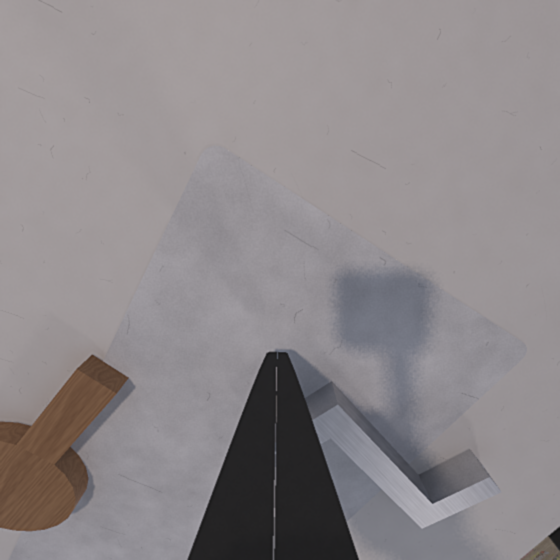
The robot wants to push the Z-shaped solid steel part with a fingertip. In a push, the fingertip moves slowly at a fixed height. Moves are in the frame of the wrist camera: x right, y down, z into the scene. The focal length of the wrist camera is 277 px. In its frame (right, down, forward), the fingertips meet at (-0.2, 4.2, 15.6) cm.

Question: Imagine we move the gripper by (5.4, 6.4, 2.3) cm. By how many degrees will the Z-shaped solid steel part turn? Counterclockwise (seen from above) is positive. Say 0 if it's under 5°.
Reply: 0

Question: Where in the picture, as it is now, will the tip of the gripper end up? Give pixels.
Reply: (360, 444)

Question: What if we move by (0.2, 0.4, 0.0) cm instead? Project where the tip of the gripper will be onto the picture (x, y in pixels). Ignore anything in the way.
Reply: (280, 361)
